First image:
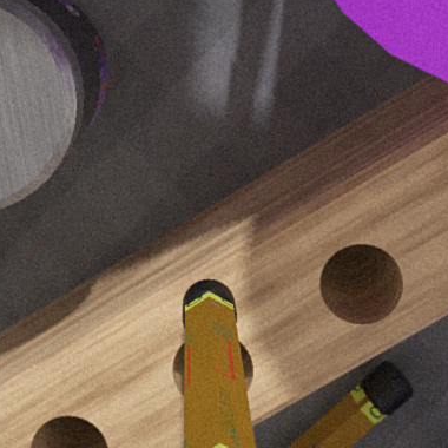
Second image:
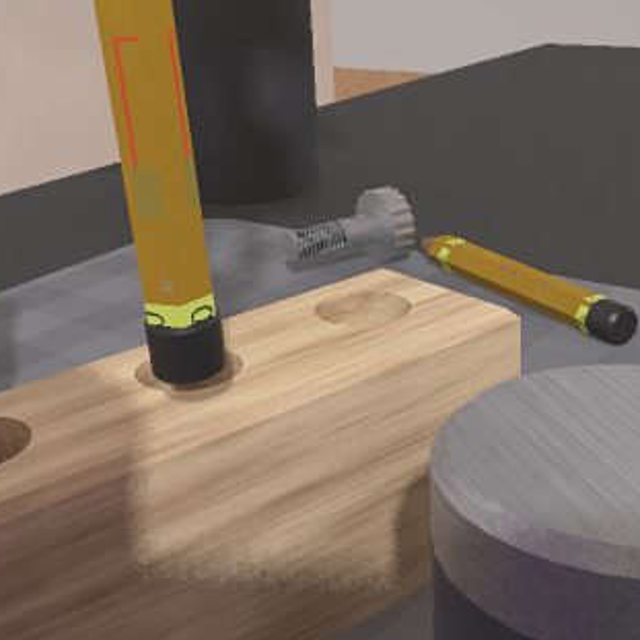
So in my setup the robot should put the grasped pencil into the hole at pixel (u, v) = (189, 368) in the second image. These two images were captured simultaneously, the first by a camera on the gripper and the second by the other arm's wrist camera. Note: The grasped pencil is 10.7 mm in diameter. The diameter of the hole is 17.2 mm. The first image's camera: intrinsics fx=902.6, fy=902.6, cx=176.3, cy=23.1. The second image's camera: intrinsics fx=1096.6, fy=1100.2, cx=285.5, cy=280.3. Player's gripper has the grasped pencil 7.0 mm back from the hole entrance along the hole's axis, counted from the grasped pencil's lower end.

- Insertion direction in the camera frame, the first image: [0.06, -0.07, 1.00]
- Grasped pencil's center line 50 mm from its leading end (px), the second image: x=135, y=15
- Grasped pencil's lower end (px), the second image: x=190, y=371
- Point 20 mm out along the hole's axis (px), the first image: x=211, y=418
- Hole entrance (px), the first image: x=213, y=370
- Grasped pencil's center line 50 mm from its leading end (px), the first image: x=216, y=410
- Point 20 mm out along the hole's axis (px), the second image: x=176, y=248
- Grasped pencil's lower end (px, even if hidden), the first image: x=208, y=303
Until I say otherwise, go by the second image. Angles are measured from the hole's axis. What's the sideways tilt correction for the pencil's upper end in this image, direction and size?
Right, 3°
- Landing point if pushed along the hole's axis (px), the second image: x=195, y=415
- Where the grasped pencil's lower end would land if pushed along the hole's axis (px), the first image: x=209, y=291
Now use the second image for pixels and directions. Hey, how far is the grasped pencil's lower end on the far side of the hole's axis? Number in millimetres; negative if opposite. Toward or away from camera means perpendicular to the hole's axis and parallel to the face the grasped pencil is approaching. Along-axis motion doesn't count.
-17.3
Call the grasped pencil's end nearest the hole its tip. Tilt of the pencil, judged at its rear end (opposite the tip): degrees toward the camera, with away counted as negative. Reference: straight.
4°
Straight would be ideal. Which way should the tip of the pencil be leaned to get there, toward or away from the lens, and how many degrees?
Toward the lens, 4°
